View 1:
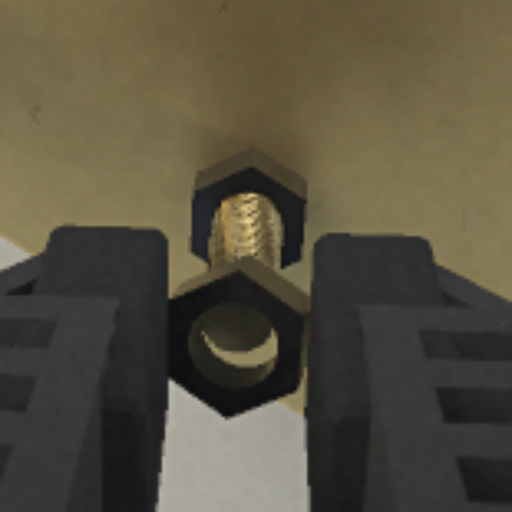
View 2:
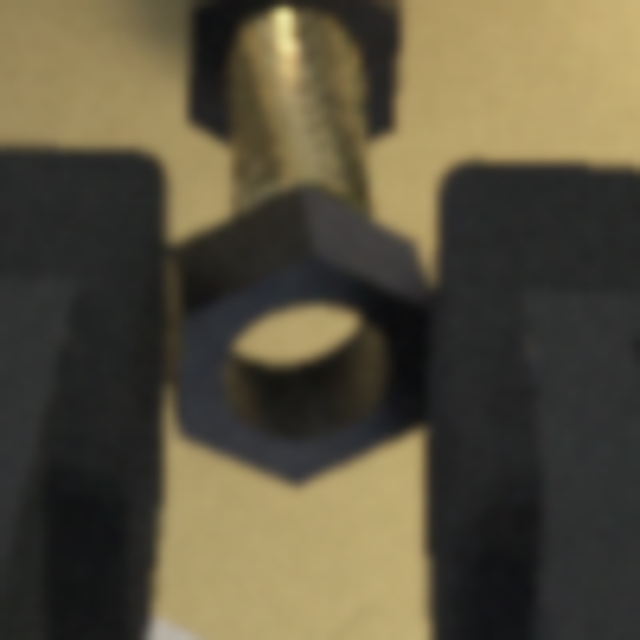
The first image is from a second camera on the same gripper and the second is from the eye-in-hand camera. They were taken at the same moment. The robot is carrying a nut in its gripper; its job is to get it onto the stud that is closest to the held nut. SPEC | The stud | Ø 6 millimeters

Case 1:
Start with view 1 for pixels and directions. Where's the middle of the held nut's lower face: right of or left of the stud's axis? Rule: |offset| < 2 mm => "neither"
neither
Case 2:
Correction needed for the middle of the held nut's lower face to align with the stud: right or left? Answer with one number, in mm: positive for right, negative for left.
-1
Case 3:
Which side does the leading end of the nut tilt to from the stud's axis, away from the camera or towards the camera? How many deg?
9° away
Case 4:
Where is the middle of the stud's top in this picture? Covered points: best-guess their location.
[237, 320]
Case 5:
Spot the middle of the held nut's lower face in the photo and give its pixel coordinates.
[244, 325]
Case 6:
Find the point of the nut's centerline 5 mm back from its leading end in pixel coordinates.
[233, 345]
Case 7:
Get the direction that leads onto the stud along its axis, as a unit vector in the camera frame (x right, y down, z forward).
[0.03, -0.47, 0.88]
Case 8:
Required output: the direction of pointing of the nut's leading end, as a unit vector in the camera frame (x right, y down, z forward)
[0.14, -0.32, 0.94]
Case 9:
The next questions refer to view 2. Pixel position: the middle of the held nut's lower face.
[288, 296]
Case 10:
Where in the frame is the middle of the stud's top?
[303, 247]
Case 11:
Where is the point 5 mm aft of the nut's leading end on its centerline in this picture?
[306, 374]
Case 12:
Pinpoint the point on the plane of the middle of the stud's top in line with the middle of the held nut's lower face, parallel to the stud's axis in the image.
[287, 267]
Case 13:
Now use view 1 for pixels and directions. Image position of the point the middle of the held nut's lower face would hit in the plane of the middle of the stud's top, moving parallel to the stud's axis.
[246, 310]
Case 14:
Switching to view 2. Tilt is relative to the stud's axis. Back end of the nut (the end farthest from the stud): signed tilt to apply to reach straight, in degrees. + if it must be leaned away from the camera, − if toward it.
-10°
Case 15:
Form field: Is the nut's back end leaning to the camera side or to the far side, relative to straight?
The back end leans 10° to the far side.
